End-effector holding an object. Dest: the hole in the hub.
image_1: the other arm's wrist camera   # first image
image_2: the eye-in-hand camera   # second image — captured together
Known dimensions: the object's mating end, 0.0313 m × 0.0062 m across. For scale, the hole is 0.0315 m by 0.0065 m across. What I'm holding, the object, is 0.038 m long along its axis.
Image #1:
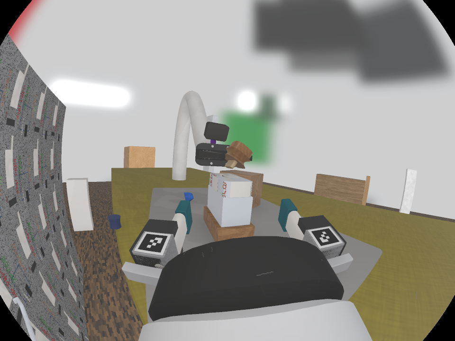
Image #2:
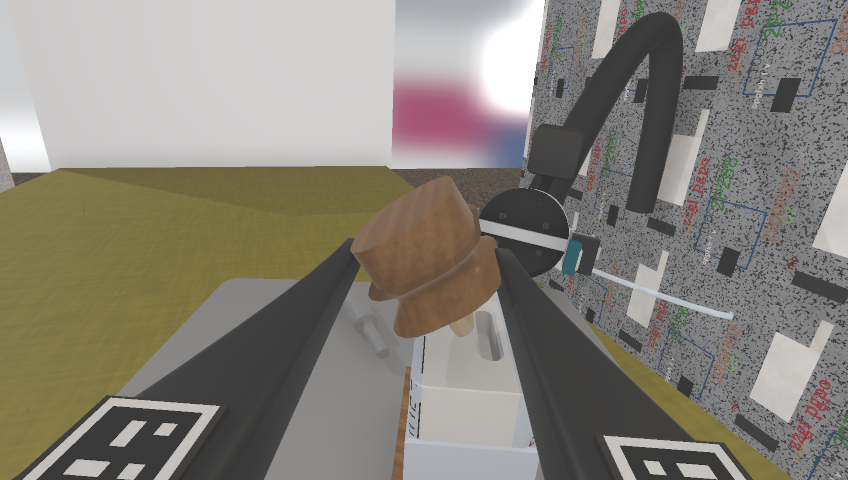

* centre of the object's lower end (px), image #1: (228, 167)
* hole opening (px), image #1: (223, 175)
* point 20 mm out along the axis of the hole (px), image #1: (224, 162)
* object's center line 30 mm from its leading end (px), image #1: (239, 152)
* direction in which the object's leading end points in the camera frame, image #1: [-0.57, 0.81, -0.14]
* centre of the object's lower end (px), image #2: (464, 307)
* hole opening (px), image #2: (487, 331)
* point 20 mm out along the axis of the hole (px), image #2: (493, 279)
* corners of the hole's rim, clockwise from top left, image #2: (474, 308), (491, 309), (502, 359), (481, 357)
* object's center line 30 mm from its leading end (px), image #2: (416, 233)
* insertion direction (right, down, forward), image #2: [-0.05, 0.94, 0.35]
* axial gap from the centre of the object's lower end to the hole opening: 12.3 mm
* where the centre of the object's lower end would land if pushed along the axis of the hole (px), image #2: (461, 339)
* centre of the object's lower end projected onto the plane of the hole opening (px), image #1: (228, 175)
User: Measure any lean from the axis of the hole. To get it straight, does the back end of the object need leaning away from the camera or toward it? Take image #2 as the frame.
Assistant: Away from the camera
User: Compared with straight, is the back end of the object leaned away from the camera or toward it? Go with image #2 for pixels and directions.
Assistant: Toward the camera
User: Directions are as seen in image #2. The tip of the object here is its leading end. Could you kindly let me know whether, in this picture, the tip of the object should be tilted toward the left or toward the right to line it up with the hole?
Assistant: The tip should be tilted toward the left.
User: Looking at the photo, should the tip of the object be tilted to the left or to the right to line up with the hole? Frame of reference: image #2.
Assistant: To the left.
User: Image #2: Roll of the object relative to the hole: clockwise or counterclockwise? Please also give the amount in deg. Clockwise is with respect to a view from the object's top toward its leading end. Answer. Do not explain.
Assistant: clockwise, 2°
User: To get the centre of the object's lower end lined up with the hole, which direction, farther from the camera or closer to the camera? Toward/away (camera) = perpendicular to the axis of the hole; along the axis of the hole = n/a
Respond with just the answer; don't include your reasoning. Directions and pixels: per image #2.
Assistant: farther
